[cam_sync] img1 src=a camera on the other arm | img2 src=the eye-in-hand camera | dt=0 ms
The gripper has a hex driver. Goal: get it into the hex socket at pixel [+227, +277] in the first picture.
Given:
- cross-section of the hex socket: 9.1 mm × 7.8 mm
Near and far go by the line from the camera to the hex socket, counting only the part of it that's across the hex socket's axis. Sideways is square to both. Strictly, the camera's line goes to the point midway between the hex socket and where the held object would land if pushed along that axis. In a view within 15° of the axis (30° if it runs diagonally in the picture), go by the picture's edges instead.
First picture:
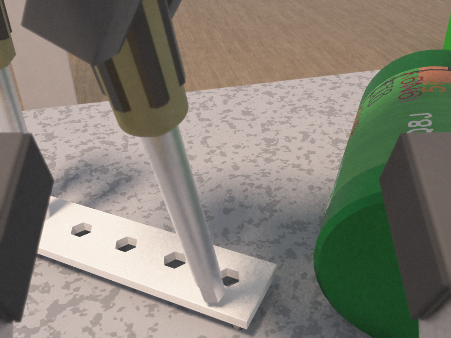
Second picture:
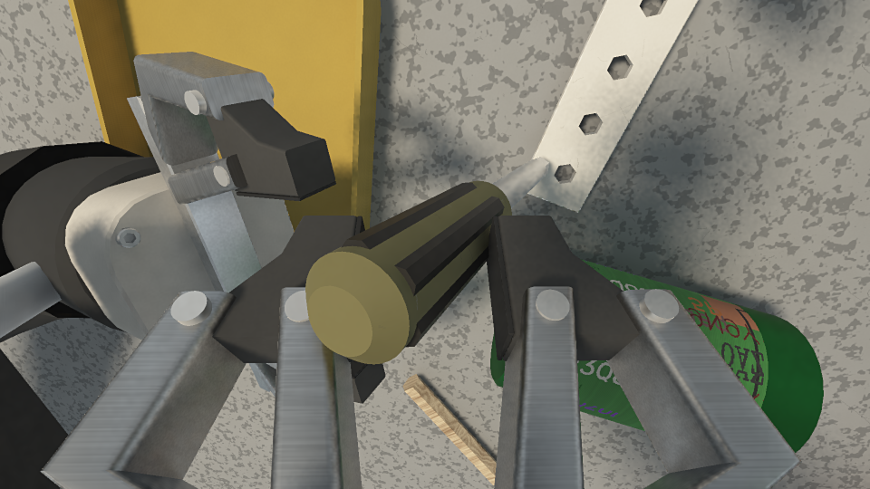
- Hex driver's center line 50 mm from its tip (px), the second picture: [509, 190]

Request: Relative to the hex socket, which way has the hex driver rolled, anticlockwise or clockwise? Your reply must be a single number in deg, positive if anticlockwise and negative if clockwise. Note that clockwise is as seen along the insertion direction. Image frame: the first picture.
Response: 18

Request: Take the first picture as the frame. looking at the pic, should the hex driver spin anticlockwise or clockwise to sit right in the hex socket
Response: clockwise
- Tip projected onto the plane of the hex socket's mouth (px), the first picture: [213, 301]
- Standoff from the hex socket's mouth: 4.2 mm

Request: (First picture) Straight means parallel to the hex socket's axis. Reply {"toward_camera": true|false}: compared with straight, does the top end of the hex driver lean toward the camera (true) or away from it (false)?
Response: {"toward_camera": true}

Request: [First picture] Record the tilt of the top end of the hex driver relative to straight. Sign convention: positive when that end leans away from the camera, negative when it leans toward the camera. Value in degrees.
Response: -14°
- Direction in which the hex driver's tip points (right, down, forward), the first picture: [0.14, 0.66, 0.74]
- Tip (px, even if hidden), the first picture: [213, 292]
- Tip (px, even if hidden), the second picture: [539, 167]

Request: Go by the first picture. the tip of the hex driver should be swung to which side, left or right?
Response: left

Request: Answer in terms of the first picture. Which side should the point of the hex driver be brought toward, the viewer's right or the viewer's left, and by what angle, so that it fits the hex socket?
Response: The viewer's left, 7°

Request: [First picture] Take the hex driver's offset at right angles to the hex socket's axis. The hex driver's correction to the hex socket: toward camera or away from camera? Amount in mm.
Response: Away from camera, 10.6 mm.
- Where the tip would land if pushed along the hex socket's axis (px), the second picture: [538, 164]
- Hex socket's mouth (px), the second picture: [564, 174]
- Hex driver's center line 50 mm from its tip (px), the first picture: [181, 197]

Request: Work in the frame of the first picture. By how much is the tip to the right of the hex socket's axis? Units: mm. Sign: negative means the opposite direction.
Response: -5.2

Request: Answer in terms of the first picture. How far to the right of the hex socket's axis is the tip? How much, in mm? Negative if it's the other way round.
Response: -5.2
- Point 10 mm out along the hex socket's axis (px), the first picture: [227, 256]
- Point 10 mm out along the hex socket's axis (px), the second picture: [568, 180]

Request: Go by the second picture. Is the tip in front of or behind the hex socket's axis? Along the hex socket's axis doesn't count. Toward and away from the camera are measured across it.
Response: In front

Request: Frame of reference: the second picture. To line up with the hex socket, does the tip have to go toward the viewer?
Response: No
